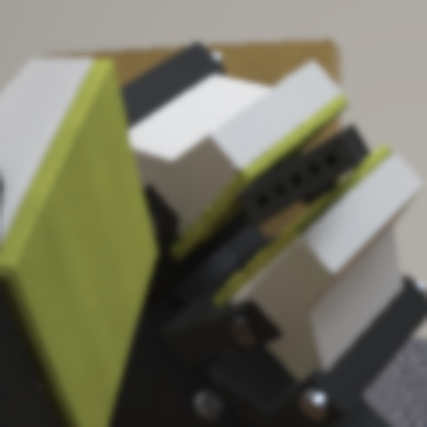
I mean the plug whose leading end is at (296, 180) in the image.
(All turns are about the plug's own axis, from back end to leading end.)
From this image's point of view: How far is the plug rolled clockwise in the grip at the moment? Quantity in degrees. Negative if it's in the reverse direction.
+11
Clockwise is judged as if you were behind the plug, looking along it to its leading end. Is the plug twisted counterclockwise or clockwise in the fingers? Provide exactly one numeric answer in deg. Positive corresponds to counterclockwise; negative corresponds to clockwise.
+11
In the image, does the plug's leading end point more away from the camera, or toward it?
Toward
